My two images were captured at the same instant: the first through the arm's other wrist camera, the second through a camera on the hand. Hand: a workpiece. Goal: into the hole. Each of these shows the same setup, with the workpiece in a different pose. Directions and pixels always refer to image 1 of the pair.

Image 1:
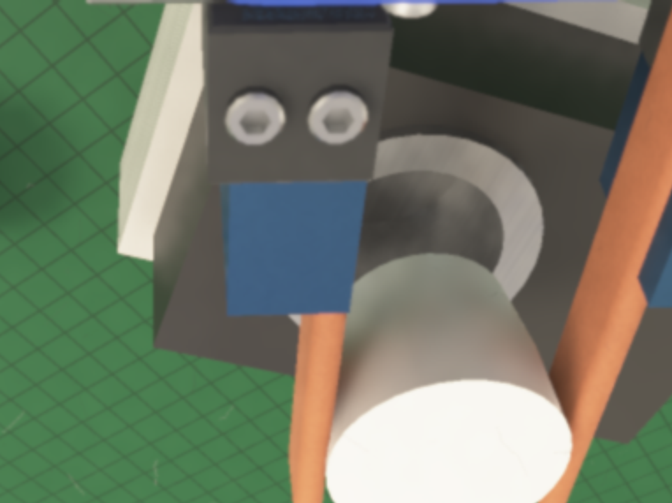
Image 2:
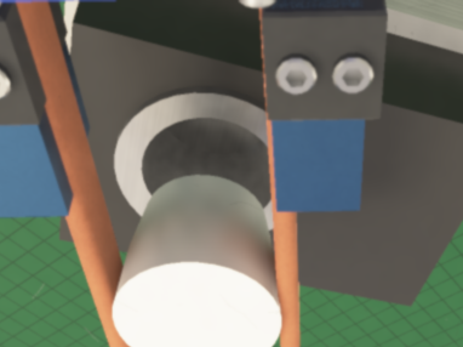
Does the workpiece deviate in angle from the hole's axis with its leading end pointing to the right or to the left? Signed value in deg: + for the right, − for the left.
0

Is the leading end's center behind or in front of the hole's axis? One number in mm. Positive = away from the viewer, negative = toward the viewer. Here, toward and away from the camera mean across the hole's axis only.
0.0

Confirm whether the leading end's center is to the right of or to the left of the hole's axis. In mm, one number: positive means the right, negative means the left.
0.0

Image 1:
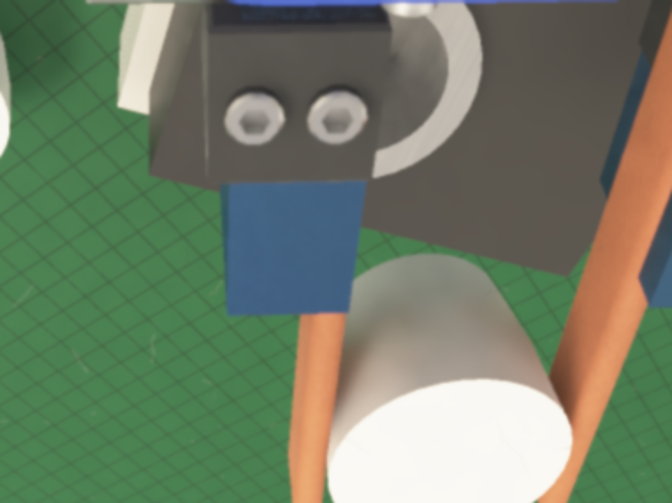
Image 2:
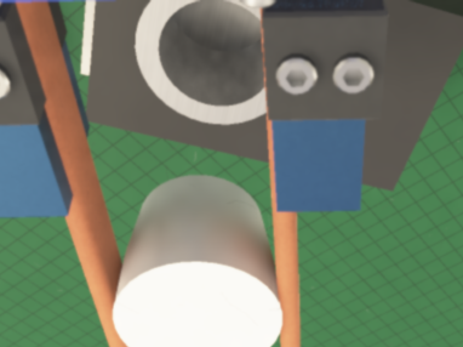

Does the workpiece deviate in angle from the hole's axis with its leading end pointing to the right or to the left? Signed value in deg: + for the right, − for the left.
-2

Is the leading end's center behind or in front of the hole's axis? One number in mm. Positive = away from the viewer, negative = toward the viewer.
-0.1

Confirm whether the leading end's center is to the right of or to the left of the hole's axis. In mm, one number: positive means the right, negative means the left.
-0.1

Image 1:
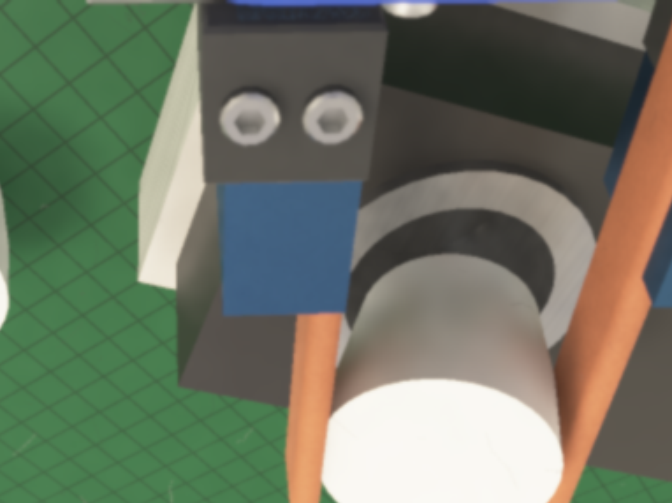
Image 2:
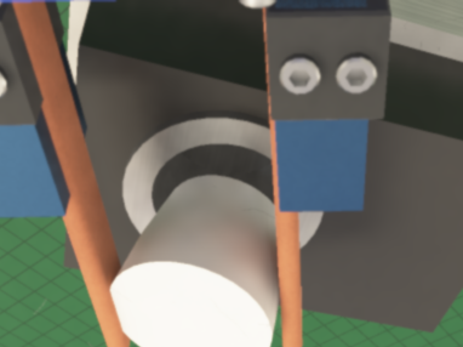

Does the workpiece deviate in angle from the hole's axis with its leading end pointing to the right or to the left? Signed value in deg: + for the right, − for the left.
11

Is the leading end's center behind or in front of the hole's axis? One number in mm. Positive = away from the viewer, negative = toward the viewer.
3.5

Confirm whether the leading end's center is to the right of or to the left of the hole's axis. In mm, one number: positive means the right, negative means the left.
-1.0

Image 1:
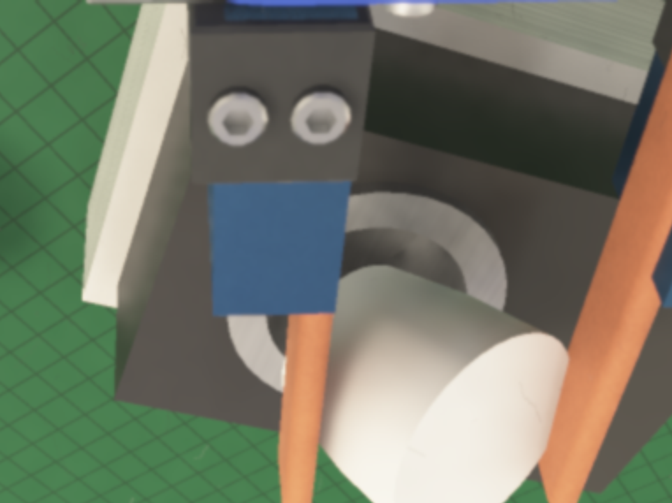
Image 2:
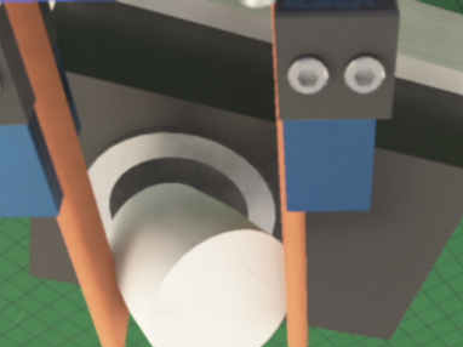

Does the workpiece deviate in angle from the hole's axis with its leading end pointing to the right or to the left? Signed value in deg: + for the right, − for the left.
-34

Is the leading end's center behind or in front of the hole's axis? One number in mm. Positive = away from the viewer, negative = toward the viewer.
-0.8

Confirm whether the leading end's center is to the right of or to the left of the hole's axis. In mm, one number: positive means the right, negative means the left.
-3.2
